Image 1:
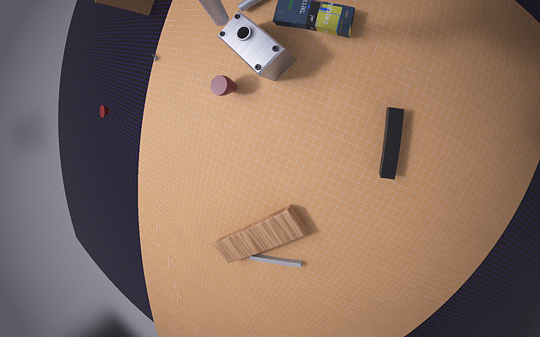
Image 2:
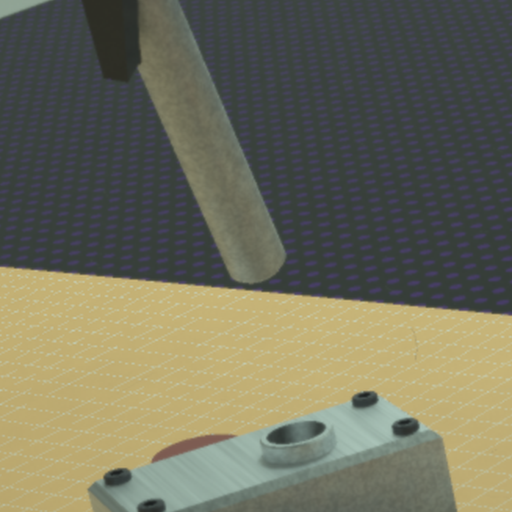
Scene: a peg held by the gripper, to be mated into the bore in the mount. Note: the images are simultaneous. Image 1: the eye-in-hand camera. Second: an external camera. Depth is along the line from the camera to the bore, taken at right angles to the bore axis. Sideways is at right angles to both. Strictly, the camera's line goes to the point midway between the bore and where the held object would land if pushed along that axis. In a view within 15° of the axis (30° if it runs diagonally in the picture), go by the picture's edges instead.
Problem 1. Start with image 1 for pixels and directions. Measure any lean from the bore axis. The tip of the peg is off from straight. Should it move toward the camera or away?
toward
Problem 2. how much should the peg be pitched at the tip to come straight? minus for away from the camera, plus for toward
+16°
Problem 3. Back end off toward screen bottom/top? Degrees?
Toward screen top, 13°
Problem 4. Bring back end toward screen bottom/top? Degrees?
Toward screen bottom, 13°
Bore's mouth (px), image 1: [243, 32]
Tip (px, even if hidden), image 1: [221, 20]
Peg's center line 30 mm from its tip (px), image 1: [211, 3]
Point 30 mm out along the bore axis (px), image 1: [225, 22]
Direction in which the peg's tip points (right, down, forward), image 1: [0.00, -0.28, 0.96]
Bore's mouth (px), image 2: [296, 432]
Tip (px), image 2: [259, 268]
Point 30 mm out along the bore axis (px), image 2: [265, 294]
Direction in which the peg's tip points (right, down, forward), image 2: [0.23, 0.71, 0.67]
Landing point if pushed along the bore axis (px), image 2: [295, 432]
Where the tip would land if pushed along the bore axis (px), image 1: [243, 32]
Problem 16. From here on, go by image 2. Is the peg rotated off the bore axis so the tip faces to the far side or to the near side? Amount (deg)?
Far side, 18°
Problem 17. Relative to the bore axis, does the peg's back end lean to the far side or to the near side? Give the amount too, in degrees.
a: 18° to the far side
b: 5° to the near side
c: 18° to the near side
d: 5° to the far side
c
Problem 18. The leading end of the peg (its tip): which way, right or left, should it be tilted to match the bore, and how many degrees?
Left, 9°
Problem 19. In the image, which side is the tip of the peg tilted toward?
Right
